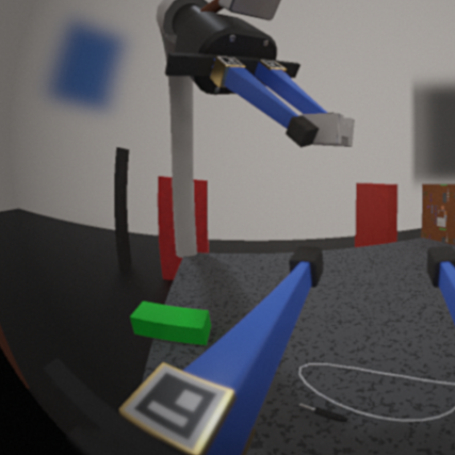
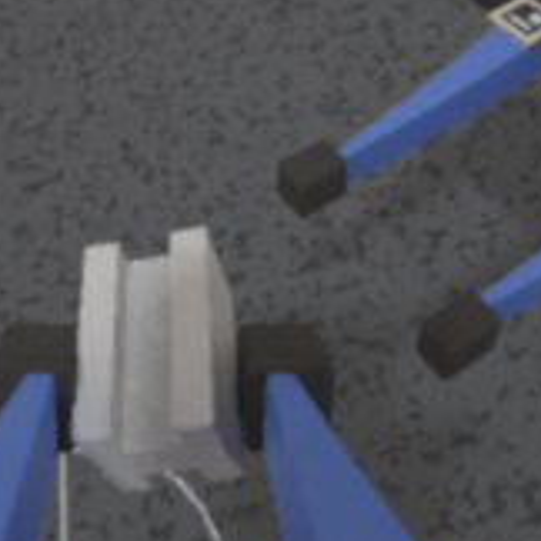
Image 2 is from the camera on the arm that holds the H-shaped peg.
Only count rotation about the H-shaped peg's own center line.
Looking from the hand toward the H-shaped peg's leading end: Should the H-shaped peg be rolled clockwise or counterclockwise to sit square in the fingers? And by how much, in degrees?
16° clockwise
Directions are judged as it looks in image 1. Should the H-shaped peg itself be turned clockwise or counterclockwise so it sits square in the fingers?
Counterclockwise
